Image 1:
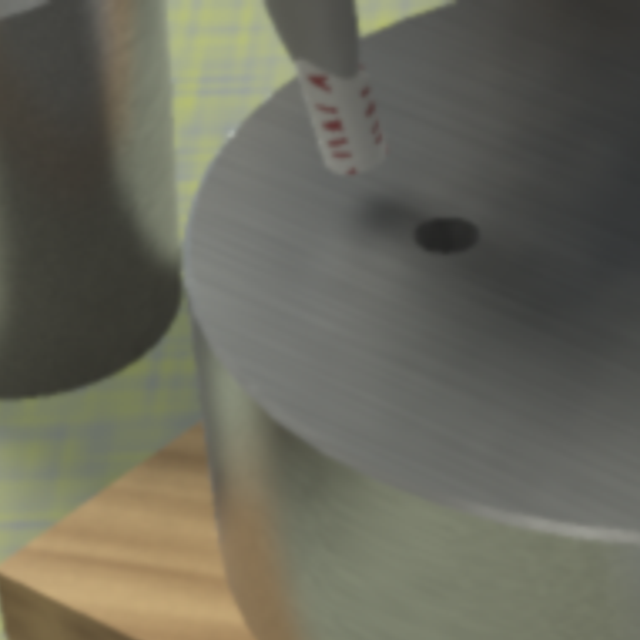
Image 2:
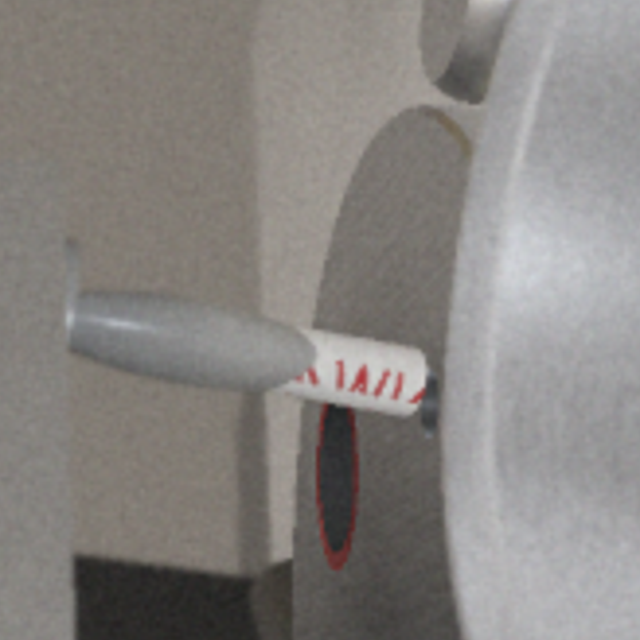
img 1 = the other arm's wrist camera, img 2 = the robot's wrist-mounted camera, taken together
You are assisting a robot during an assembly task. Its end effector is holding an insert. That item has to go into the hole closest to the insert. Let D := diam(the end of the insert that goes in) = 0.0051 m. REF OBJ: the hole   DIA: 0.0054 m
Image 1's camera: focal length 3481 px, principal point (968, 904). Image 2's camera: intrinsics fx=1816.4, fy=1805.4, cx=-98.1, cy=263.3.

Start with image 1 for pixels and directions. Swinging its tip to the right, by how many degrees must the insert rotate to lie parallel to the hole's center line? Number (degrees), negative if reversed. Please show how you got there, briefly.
Tip at (356, 157)
10 mm back along its center line: (324, 49)
If it were straight, that would be at (347, 46)
The difference has a component of 23.2 px to the left
At about 12.92 px/mm, that's 23.2 / 12.92 = 1.8 mm
Its rear end leans asin(1.8 / 10) = 10° that way, so its tip points to the right
So: -10
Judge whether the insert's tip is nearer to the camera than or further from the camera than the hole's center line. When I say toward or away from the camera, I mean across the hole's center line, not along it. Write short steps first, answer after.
Image 1: tip at (356, 157), hole at (446, 235)
Image 2: tip at (413, 383), hole at (429, 403)
Let g be the gap along the axis, d the offset away from image 1's camera, and s the offset to the right in image 1
s ≈ -6.6 mm
In image 1 it looks 6.5 mm out along the axis: 0.84 g + 0.54 d + 0.01 s = 6.5
In image 2 it looks 1.2 mm out along the axis: 0.97 g - 0.2 d + 0.15 s = 1.2
Solving: g = 3.6 mm, d = 6.5 mm
So: Further
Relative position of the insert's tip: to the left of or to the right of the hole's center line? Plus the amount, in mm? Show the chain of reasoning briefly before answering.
Tip at (356, 157), hole at (446, 235)
Gap along the axis ≈ 3.6 mm
Pushed straight in, it lands at (360, 195)
Its miss has a component of 83.2 px to the left
Scale that way ≈ 12.54 px/mm
Offset = 83.2 / 12.54 = 6.6 mm
So: 6.6 mm left
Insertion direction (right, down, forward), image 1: [-0.05, 0.72, 0.69]
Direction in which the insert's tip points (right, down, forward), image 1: [0.13, 0.69, 0.71]
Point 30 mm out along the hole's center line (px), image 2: (41, 391)
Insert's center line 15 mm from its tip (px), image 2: (212, 345)
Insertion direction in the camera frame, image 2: [1.00, 0.03, -0.03]
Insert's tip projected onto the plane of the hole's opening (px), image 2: (463, 384)
